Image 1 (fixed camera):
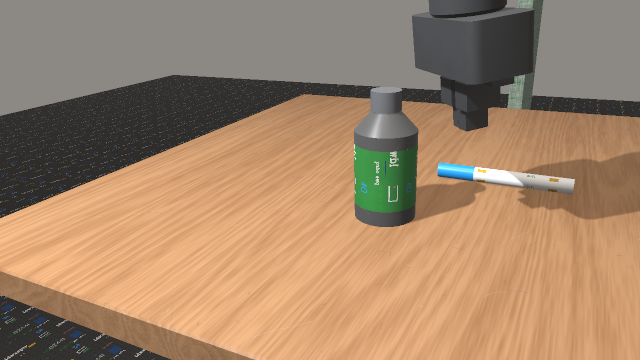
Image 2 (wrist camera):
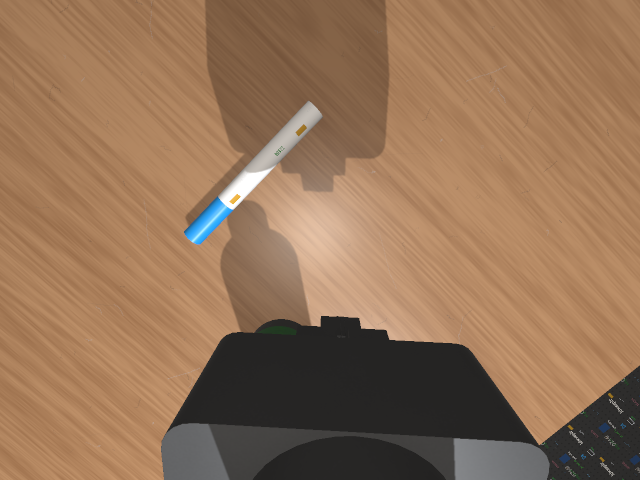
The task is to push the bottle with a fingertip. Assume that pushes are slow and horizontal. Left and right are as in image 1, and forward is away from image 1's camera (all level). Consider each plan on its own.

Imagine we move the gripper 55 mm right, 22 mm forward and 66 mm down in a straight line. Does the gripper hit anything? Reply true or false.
false

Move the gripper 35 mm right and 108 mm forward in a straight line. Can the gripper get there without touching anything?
Yes

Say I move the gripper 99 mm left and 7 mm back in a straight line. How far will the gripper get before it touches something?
About 40 mm

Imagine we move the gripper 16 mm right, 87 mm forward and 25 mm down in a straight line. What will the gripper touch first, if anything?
Nothing
